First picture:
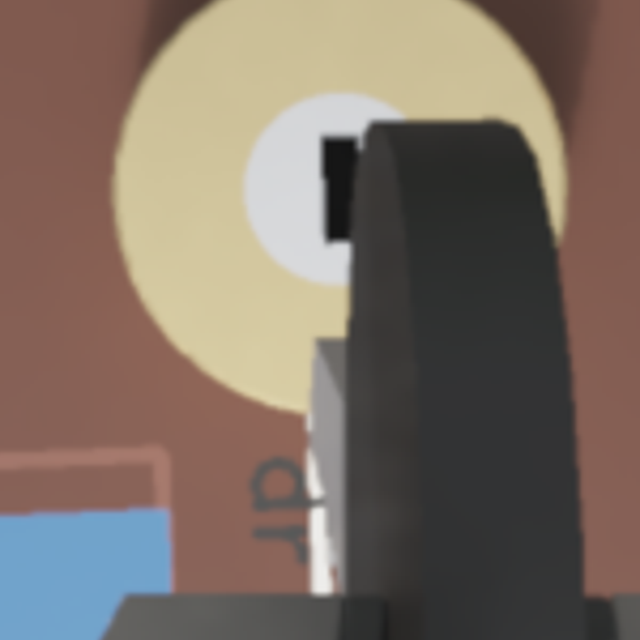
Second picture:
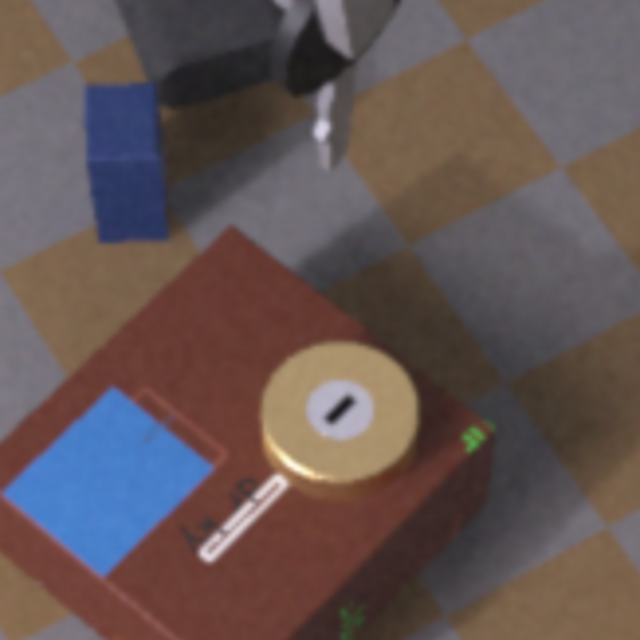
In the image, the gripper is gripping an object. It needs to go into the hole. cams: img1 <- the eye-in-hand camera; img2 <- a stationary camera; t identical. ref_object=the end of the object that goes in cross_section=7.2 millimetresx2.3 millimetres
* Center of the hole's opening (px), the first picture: [340, 189]
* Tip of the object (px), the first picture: [339, 419]
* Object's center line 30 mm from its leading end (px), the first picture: [401, 567]
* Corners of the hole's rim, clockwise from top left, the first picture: [319, 135], [358, 133], [362, 243], [323, 244]
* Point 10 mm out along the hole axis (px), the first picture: [340, 200]
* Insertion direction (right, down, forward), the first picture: [-0.05, -0.01, 1.00]
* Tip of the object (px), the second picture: [328, 164]
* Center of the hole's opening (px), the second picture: [340, 409]
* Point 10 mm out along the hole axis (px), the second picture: [340, 385]
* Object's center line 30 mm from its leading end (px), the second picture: [336, 63]
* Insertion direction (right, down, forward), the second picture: [-0.03, 0.40, 0.92]
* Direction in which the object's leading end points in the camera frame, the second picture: [-0.07, 0.37, 0.93]
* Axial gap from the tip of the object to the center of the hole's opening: 89.4 mm
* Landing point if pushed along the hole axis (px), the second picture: [331, 417]
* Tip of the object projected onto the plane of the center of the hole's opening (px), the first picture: [340, 223]
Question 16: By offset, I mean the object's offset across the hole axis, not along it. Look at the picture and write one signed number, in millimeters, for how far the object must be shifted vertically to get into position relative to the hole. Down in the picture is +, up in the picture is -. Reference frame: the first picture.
-2.4 mm
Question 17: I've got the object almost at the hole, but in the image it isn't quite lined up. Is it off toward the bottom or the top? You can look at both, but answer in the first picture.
bottom
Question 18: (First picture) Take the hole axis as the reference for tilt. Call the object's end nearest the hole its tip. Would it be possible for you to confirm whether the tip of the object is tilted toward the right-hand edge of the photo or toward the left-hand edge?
It is tilted toward the left-hand edge.
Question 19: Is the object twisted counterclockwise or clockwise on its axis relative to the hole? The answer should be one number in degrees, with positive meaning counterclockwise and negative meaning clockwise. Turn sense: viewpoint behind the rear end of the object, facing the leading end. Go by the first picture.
-2
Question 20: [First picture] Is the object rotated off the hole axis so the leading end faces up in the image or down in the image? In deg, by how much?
0°
